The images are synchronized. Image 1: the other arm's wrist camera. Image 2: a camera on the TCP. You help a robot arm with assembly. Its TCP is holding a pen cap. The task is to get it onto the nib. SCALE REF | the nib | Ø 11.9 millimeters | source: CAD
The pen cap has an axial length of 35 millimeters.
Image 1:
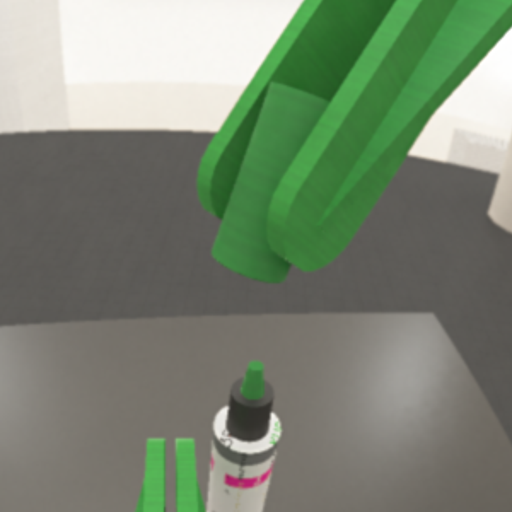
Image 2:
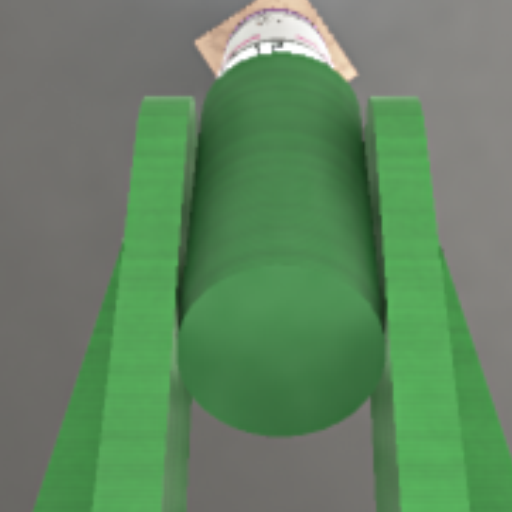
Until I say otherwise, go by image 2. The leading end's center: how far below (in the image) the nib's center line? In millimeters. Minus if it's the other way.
-5.7
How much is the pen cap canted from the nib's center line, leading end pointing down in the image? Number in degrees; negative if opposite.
-21
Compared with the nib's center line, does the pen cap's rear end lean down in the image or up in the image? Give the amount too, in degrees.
down, 21°
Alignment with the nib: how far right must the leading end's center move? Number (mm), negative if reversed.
0.0
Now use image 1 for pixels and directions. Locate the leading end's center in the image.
(248, 265)
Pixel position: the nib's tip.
(256, 365)
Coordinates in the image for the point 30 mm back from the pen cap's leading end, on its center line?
(303, 120)
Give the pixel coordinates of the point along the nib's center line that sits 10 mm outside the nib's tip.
(260, 332)
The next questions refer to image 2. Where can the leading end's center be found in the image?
(281, 121)
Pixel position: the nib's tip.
(279, 134)
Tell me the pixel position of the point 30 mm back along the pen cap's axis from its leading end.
(281, 314)
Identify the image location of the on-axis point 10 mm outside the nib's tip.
(279, 149)
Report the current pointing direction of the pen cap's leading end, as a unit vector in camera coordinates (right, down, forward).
[0.00, -0.39, 0.92]
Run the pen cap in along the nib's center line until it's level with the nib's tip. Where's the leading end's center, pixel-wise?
(279, 85)
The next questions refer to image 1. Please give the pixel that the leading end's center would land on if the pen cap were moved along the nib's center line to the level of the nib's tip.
(237, 375)
